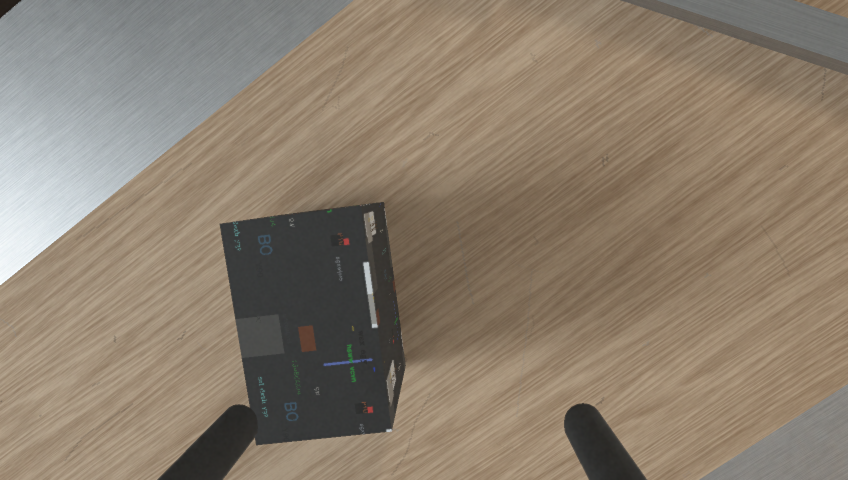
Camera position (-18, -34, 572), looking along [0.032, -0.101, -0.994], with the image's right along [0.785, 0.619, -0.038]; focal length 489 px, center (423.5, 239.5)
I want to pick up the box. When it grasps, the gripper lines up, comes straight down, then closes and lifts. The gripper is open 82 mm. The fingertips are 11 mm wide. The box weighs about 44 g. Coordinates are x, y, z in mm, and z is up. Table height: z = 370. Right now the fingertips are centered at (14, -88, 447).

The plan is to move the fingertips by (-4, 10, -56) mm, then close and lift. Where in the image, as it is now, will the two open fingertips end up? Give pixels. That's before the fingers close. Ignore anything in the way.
(320, 329) and (536, 327)

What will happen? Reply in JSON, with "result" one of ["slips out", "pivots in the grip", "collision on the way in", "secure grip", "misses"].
{"result": "collision on the way in"}

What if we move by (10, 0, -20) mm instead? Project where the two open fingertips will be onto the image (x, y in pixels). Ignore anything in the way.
(309, 412) and (573, 412)

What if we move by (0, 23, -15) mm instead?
(322, 342) and (601, 339)

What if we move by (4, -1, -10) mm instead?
(280, 417) and (564, 417)

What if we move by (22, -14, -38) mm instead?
(326, 439) and (559, 439)

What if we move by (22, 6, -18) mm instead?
(349, 424) and (619, 423)

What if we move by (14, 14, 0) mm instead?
(330, 414) and (639, 413)

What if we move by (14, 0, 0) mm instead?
(299, 453) and (603, 453)

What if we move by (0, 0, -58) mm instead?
(314, 353) and (526, 351)
